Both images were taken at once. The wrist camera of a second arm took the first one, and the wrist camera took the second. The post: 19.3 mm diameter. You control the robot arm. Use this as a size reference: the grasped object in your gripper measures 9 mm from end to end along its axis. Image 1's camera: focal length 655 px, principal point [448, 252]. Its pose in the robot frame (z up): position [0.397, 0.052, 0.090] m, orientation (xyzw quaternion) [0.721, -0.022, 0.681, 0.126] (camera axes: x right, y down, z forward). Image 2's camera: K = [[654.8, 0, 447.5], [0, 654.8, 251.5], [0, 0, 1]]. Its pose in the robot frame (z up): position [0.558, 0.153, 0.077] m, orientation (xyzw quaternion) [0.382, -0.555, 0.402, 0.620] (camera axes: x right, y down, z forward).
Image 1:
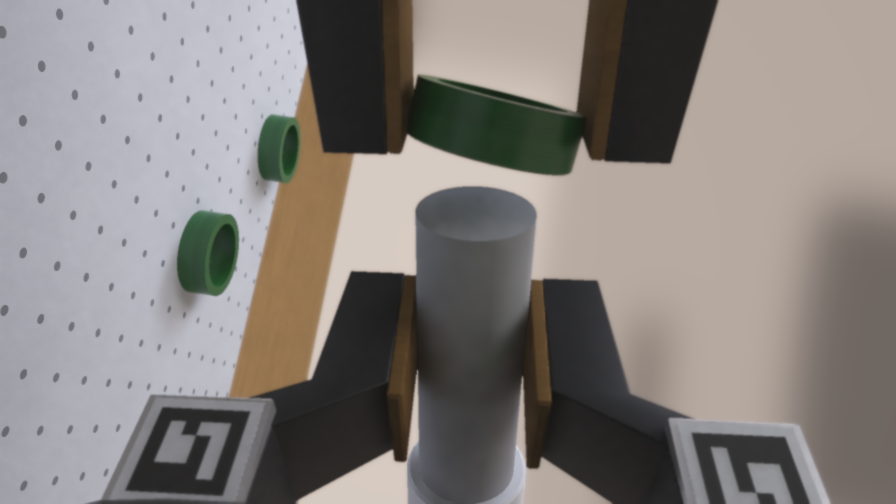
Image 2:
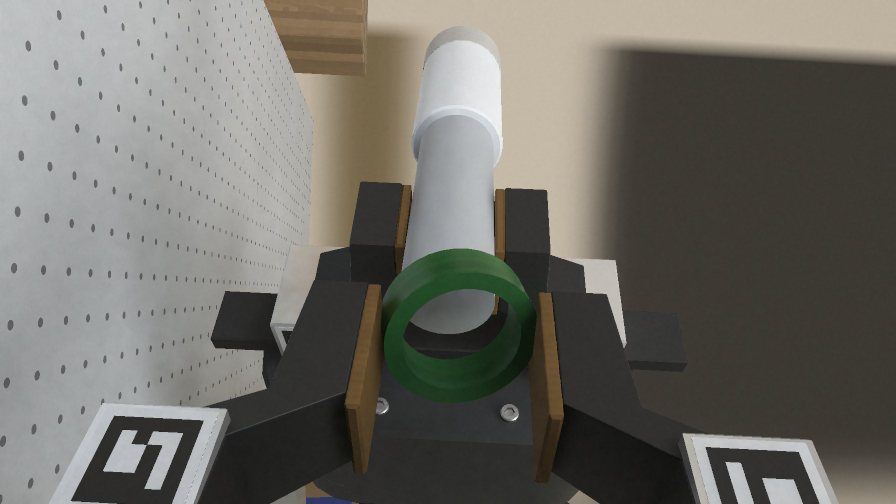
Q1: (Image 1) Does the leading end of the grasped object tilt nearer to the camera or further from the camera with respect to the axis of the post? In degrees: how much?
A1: 14 degrees nearer

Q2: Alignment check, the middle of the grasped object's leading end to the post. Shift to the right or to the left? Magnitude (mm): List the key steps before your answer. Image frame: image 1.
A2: Leading end at [488, 151], post at [475, 211]
Gap along the axis ≈ 8.1 mm
Pushed straight on, it lands at [486, 197]
Its miss has a component of 9.6 px to the right
Scale that way ≈ 6.2 px/mm
Offset = 9.6 / 6.2 = 1.5 mm
So: 1.5 mm left

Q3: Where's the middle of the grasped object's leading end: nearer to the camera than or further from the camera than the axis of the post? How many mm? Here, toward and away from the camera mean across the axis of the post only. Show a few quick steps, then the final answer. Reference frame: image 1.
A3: Image 1: leading end at [488, 151], post at [475, 211]
Image 2: leading end at [453, 313], post at [446, 301]
Let g be the gap along the axis, d the offset away from image 1's camera, and s the offset to the right in image 1
s ≈ 1.6 mm
In image 1 it looks 9.5 mm out along the axis: 0.89 g + 0.45 d = 9.5
In image 2 it looks 2.1 mm out along the axis: 0.71 g - 0.7 d - 0.01 s = 2.1
Solving: g = 8.1 mm, d = 5.2 mm
So: 5.2 mm further
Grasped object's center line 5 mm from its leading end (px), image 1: [496, 120]
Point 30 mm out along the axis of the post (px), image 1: [483, 12]
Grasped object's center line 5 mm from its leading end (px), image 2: [458, 328]
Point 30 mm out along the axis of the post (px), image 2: [437, 431]
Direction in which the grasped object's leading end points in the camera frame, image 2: [-0.17, -0.46, 0.87]
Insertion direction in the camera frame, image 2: [0.05, -0.65, 0.76]
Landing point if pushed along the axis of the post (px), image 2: [455, 282]

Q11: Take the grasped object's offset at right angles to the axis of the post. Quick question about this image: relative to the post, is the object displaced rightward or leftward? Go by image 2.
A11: It's displaced rightward.

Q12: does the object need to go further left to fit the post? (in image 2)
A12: yes
